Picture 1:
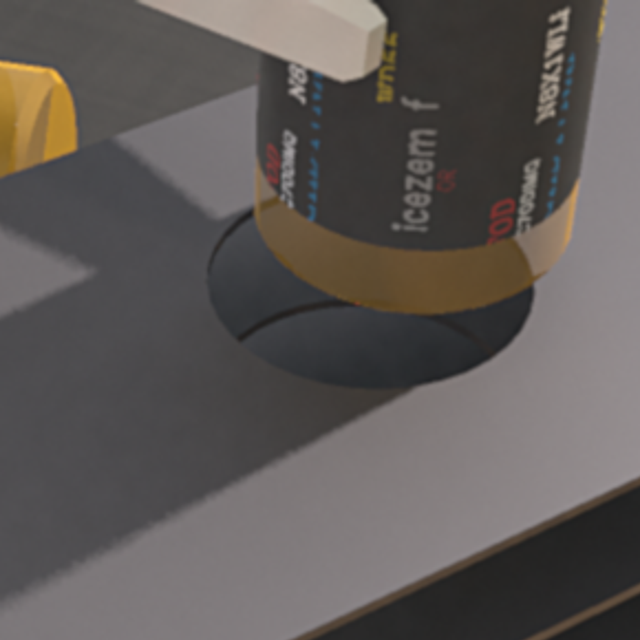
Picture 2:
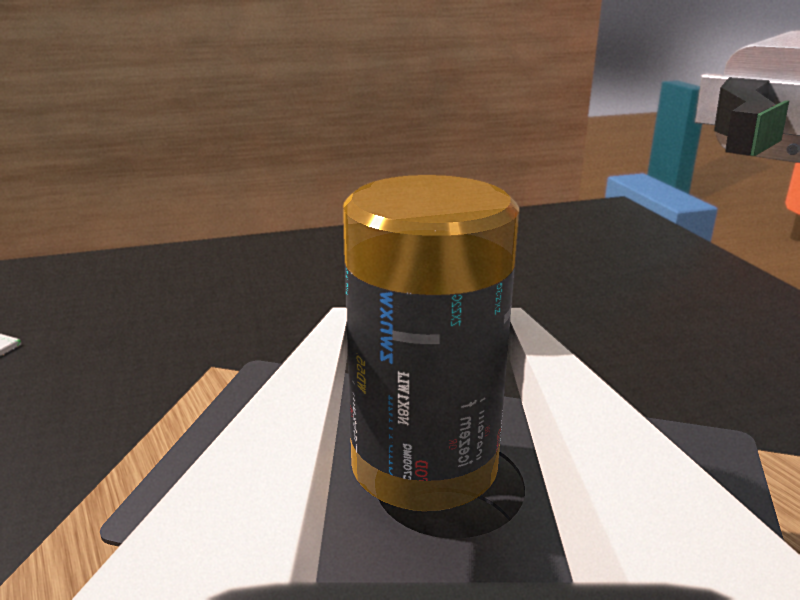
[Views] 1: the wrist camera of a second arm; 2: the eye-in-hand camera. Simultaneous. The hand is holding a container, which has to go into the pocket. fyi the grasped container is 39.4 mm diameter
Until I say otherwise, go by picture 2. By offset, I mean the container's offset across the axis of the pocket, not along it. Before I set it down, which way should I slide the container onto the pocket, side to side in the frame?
Right
